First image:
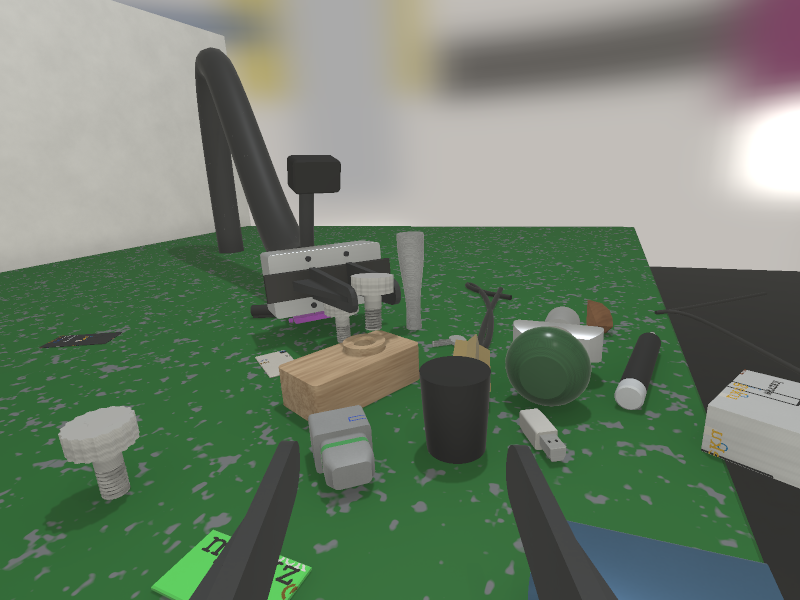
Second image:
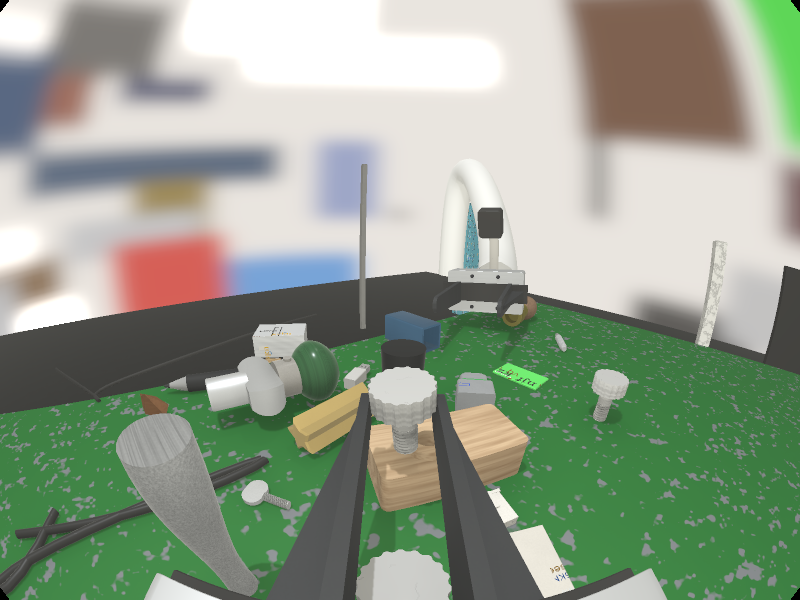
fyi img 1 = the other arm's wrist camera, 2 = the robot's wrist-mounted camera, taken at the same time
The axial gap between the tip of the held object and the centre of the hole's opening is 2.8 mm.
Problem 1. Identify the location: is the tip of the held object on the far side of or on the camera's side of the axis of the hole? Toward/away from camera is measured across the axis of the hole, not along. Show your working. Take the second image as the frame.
The second image: tip at (405, 446), hole at (428, 435)
The first image: tip at (373, 328), hole at (364, 341)
Let g be the gap along the axis, d the offset away from the second image's camera, and s the offset to the right in the second image
s ≈ -10.8 mm
In the second image it looks -6.2 mm out along the axis: 0.77 g + 0.63 d + 0.03 s = -6.2
In the first image it looks 8.0 mm out along the axis: 0.93 g - 0.35 d - 0.09 s = 8.0
Solving: g = 2.8 mm, d = -12.7 mm
So: Camera's side
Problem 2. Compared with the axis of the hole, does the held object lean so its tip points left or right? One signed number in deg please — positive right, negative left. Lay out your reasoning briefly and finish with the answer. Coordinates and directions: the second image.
Tip at (405, 446)
30 mm back along its center line: (403, 397)
If it were straight, that would be at (408, 394)
The difference has a component of 4.8 px left
At about 2.34 px/mm, that's 4.8 / 2.34 = 2.1 mm
Its back end leans asin(2.1 / 30) = 4° that way, so its tip points right
So: +4
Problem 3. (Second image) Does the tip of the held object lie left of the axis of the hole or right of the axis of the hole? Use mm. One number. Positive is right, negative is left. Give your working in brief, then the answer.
Tip at (405, 446), hole at (428, 435)
Gap along the axis ≈ 2.8 mm
Pushed straight in, it lands at (405, 450)
Its miss has a component of 21.7 px left
Scale that way ≈ 2.0 px/mm
Offset = 21.7 / 2.0 = 10.8 mm
So: -10.8
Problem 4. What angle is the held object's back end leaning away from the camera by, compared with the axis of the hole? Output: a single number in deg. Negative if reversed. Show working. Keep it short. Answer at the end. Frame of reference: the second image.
If it were straight, the held object would be seen about 49° from end-on
It's seen about 44° from end-on
Its back end leans 49 - 44 = 5° towards the camera, so its tip points away from the camera
So: -5
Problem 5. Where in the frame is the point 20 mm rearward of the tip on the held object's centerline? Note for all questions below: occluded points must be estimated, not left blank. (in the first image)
(372, 300)
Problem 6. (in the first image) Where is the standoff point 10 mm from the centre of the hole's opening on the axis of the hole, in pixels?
(362, 326)
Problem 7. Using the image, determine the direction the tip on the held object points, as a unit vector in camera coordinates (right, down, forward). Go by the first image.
[0.01, 0.98, 0.18]
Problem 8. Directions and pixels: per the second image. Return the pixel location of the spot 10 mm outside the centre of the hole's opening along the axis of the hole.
(430, 420)
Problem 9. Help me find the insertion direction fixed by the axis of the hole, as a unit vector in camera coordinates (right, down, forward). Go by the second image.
[-0.03, 0.97, 0.24]
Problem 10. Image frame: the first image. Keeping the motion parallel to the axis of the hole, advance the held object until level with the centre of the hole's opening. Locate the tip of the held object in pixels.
(373, 332)
